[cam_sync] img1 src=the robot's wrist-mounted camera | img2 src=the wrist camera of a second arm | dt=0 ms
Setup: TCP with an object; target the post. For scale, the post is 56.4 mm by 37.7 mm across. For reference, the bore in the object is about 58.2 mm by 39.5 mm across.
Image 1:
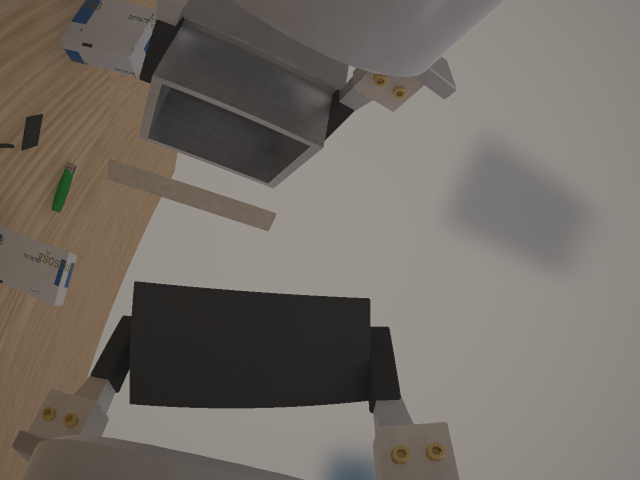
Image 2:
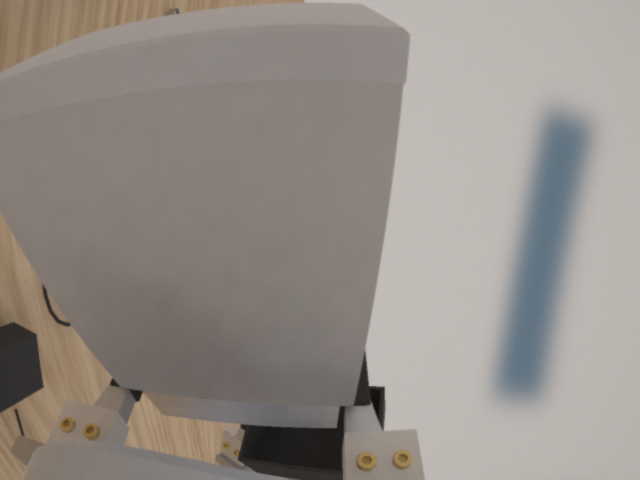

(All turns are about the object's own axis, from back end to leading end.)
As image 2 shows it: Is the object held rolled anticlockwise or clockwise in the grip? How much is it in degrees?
Anticlockwise, 23.6°
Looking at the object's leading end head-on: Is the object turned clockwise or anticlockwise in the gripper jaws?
Anticlockwise
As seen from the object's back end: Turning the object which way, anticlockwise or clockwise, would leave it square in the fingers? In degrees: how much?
Anticlockwise, 23.6°
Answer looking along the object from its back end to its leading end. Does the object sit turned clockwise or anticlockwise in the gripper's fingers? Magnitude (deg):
Clockwise, 23.6°
